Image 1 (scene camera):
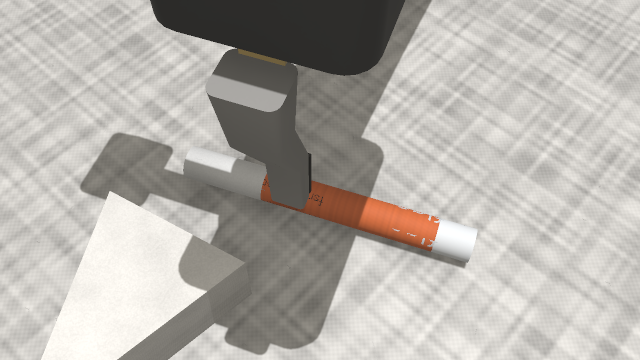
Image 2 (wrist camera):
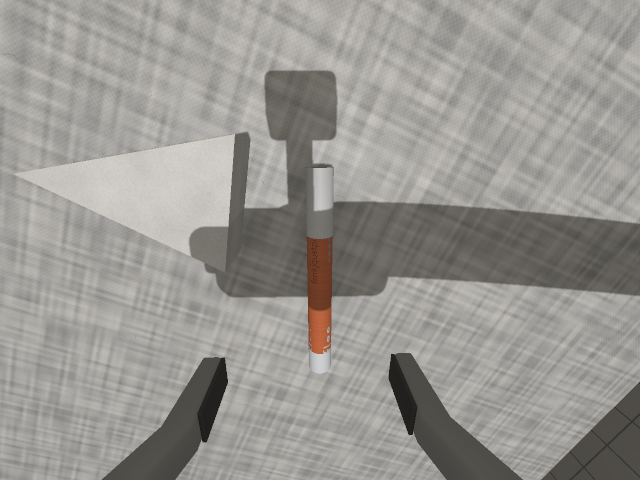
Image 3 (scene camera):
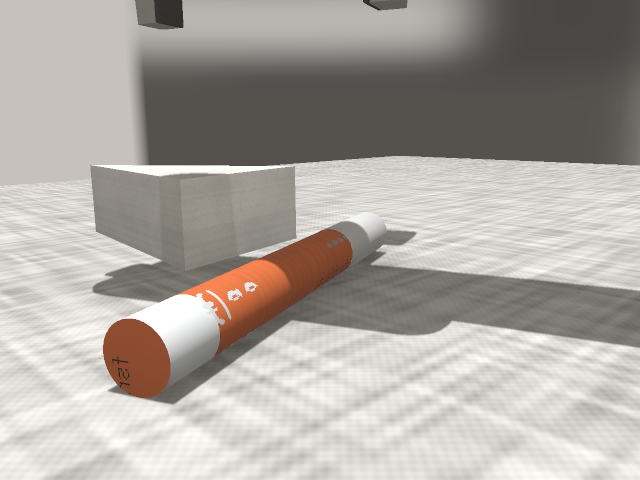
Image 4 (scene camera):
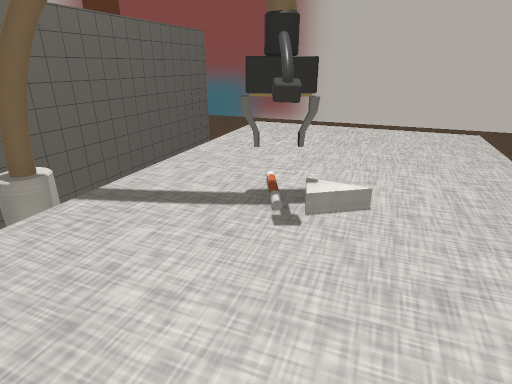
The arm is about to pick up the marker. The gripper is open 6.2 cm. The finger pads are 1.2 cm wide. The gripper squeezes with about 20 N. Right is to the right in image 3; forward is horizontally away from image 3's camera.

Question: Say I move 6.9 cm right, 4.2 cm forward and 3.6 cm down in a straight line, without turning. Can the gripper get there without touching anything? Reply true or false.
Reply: true
